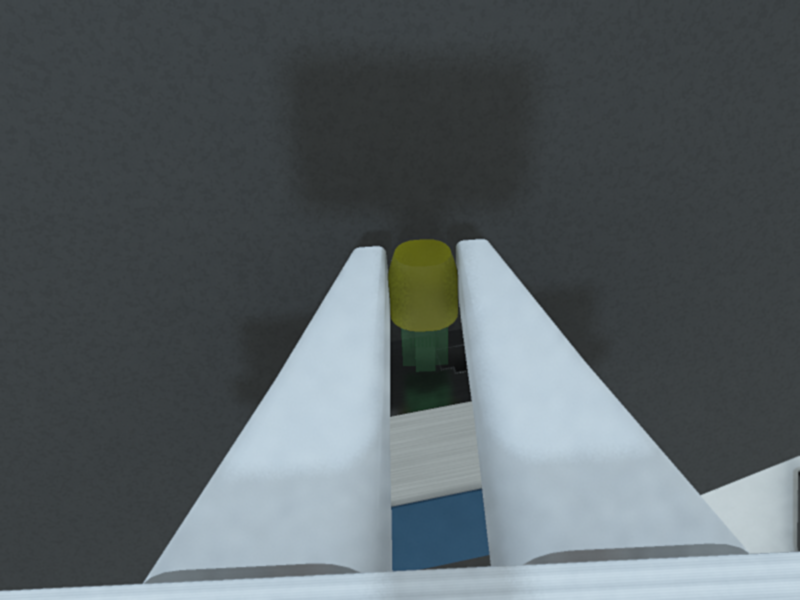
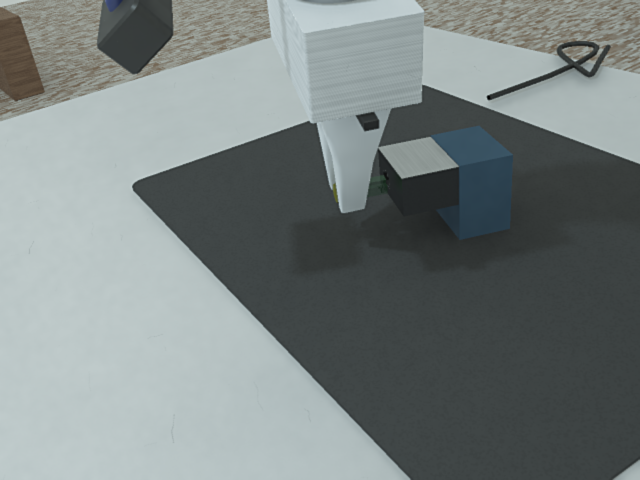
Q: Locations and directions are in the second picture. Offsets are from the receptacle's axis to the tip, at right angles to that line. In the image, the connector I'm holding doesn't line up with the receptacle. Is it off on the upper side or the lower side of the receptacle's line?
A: lower
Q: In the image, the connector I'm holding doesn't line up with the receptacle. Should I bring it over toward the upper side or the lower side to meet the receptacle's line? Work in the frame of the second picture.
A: upper
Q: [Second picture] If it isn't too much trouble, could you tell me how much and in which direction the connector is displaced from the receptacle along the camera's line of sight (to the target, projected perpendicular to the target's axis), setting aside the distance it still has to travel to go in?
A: 10.2 mm toward the camera
